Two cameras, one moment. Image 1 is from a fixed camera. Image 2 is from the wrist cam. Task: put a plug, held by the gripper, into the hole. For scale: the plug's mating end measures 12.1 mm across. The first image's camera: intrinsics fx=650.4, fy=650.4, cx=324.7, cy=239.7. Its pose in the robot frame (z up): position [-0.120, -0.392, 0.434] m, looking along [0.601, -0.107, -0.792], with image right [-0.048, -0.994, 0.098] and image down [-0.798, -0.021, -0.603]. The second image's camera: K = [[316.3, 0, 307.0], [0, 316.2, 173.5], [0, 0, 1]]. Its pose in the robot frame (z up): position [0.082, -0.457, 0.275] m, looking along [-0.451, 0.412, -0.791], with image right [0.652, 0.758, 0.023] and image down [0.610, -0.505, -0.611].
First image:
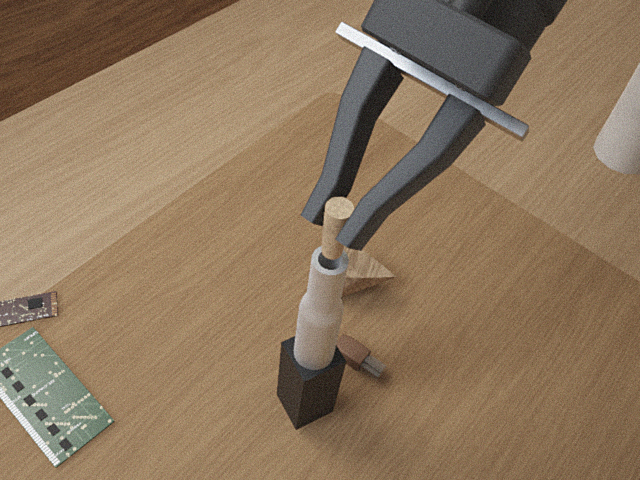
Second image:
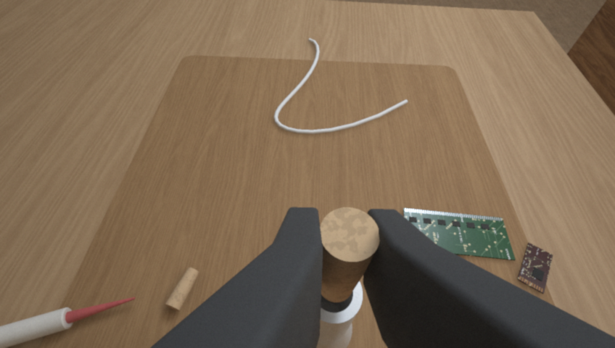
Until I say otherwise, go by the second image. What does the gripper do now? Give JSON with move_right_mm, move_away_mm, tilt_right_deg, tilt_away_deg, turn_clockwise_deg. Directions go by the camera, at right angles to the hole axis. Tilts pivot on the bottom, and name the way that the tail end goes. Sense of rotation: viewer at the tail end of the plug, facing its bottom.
{"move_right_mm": 0.0, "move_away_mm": 0.1, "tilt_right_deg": 0, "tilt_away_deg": 0, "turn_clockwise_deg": 0}
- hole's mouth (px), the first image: (330, 259)
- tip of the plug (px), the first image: (332, 250)
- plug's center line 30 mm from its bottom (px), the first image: (339, 211)
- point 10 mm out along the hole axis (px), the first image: (332, 247)
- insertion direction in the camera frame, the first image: [-0.10, 0.60, 0.79]
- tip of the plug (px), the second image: (335, 284)
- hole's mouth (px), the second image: (333, 291)
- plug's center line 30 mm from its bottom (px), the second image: (348, 238)
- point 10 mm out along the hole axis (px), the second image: (336, 280)
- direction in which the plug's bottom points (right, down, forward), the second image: [-0.02, 0.61, 0.79]
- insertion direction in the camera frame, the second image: [-0.02, 0.61, 0.79]
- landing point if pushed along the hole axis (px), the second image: (333, 292)
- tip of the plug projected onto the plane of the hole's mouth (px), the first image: (330, 259)
